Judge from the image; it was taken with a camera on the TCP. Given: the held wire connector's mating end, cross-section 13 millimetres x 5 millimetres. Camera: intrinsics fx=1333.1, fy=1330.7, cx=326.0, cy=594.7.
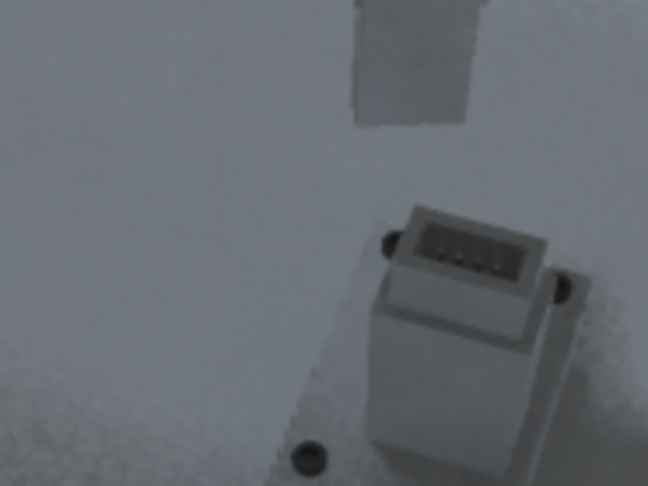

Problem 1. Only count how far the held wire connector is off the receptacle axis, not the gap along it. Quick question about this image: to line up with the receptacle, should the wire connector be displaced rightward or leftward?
It should be displaced rightward.
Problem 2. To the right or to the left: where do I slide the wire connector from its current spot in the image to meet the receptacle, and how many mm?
To the right, 9 mm
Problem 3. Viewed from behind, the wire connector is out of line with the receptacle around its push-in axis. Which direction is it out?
Counterclockwise
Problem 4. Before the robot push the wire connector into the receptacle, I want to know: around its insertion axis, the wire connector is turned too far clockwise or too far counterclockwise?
Too far counterclockwise
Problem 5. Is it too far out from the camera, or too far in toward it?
Too far out from the camera, 7 mm.
